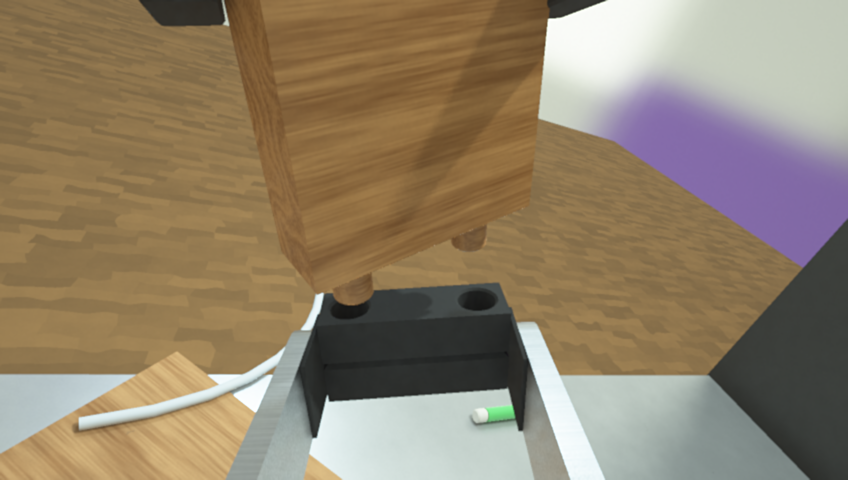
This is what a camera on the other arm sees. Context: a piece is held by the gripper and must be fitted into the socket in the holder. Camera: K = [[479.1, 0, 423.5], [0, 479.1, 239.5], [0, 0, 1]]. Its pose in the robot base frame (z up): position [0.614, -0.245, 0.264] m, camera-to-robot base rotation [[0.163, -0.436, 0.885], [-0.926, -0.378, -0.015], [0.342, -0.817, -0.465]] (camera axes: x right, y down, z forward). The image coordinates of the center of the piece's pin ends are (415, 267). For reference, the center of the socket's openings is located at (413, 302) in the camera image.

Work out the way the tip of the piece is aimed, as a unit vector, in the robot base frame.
[0.12, -0.35, -0.93]

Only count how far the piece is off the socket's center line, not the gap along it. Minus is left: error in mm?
0.8 mm

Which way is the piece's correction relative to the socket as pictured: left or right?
Left

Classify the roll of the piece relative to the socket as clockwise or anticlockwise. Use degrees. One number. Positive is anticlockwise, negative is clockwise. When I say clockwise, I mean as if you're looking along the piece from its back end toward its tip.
31.3

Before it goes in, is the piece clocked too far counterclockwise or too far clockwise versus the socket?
counterclockwise

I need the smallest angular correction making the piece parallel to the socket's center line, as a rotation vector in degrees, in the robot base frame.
[-1, 6, -3]

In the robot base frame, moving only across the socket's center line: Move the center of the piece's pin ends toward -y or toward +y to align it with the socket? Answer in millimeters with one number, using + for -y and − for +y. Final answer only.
-1.5

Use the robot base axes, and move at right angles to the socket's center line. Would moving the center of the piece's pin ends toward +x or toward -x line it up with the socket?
+x

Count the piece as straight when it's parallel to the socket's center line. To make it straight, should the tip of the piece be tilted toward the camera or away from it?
The tip should be tilted 7.2° toward the camera.

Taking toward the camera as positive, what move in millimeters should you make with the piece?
-4.0 mm
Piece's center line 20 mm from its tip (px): (411, 183)
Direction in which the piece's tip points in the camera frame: [0.03, 0.84, 0.55]
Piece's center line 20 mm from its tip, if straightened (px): (410, 178)
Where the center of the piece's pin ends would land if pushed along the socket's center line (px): (417, 312)
